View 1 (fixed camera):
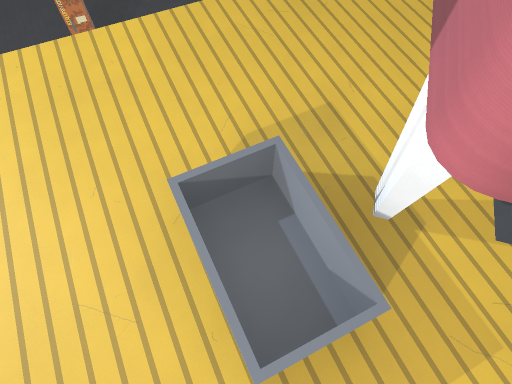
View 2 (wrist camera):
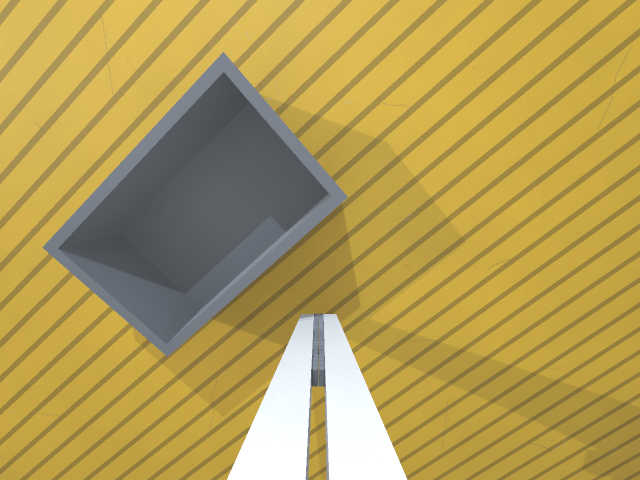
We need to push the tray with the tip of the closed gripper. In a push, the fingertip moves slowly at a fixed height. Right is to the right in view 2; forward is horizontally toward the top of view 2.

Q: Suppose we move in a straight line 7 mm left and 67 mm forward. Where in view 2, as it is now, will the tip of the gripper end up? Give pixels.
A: [303, 181]

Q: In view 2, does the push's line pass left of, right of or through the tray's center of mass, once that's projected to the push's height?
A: Right of it

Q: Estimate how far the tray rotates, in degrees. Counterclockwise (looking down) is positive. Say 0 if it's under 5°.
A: 26
